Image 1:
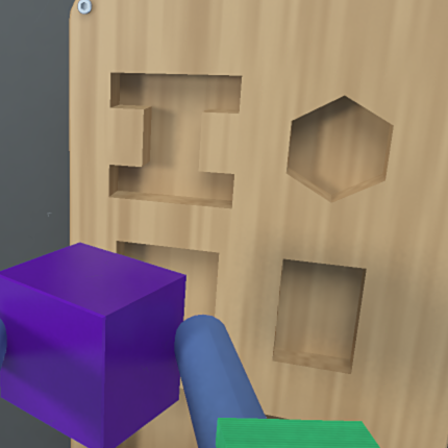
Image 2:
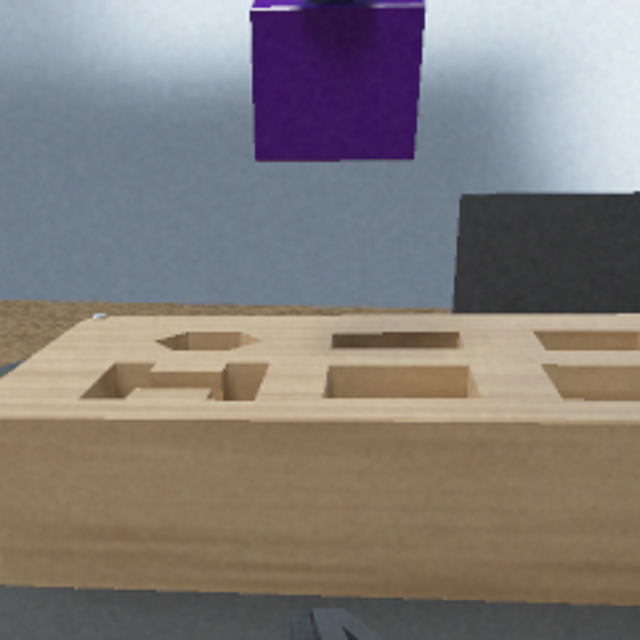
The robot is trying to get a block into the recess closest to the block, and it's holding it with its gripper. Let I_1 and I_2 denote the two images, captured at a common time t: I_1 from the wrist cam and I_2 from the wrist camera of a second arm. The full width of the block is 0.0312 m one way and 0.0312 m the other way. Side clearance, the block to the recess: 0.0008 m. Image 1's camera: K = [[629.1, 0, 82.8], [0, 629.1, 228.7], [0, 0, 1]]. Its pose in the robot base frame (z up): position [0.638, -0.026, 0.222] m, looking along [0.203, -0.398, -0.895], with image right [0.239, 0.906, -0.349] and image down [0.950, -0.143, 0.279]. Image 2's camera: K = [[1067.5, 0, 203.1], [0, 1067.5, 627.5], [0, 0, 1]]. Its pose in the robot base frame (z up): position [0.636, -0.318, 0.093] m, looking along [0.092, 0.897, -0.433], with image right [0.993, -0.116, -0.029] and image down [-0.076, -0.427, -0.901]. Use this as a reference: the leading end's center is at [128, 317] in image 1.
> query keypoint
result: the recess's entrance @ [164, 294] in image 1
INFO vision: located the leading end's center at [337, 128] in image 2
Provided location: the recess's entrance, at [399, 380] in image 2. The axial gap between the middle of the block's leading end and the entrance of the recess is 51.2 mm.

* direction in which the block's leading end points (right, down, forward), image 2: [0.07, 0.68, 0.73]
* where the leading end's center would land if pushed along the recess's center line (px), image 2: [331, 377]
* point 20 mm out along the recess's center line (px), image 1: [148, 320]
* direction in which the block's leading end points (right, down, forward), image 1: [0.67, -0.23, 0.70]
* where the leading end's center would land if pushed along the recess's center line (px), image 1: [175, 251]
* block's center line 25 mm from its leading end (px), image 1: [55, 356]
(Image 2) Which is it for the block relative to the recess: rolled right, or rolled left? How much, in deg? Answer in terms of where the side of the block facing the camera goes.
left, 0.6°
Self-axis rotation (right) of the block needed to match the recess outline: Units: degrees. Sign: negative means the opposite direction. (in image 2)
0.6
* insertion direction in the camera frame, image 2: [0.03, 0.90, 0.43]
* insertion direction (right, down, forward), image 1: [0.35, -0.28, 0.89]
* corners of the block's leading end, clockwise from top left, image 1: [80, 241], [187, 274], [180, 399], [80, 353]
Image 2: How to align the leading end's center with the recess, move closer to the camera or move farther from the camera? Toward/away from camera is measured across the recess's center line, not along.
closer
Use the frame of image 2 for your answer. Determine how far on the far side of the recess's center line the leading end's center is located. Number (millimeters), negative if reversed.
3
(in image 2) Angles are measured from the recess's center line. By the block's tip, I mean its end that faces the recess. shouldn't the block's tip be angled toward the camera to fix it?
yes
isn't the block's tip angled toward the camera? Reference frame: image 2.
no
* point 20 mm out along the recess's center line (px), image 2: [404, 287]
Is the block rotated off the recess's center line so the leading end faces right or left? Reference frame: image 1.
right
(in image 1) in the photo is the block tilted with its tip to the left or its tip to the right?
right
